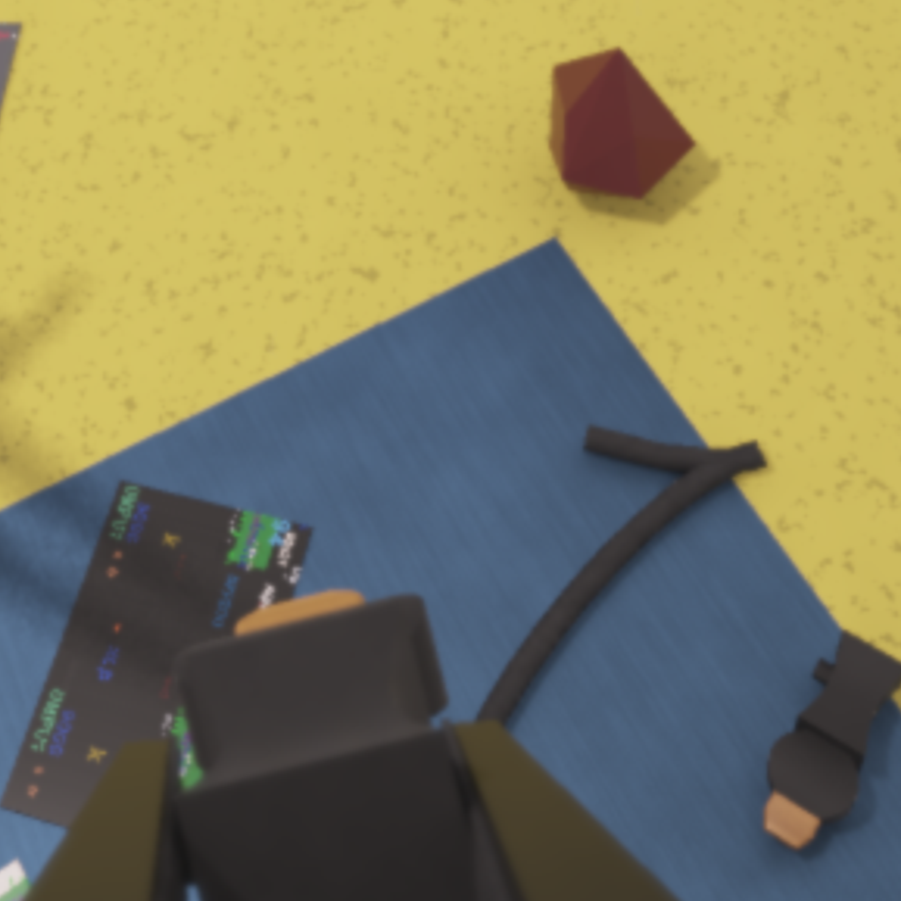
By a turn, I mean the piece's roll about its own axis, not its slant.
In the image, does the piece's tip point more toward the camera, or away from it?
Away
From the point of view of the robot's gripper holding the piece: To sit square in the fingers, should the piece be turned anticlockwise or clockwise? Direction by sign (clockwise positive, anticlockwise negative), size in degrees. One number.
10.6
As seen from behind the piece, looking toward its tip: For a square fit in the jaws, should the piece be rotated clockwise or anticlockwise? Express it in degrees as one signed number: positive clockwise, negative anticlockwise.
10.6
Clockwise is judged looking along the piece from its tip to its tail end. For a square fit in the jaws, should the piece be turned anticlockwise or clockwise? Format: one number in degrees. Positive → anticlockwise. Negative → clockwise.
10.6
